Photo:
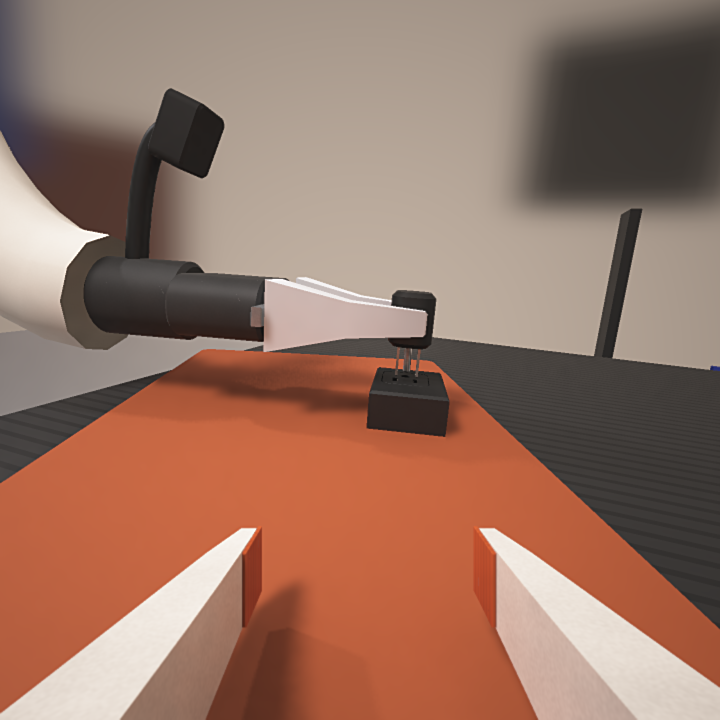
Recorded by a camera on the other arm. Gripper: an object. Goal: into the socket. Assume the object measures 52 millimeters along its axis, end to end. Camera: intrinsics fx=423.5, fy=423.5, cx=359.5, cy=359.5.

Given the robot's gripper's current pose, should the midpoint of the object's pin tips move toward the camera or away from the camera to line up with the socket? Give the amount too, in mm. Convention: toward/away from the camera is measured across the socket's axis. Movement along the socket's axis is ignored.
Can't tell exactly from this view: somewhere between 2.0 mm toward and 10.0 mm away. I'd look again from closer, or from another side.
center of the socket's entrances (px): (405, 378)
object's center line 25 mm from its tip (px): (410, 334)
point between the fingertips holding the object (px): (425, 320)
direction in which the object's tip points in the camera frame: [-0.07, 0.97, 0.21]
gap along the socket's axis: 3.3 mm
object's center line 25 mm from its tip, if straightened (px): (410, 334)
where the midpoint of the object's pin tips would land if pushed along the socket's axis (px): (405, 378)
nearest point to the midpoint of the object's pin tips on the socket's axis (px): (405, 373)
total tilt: 0°
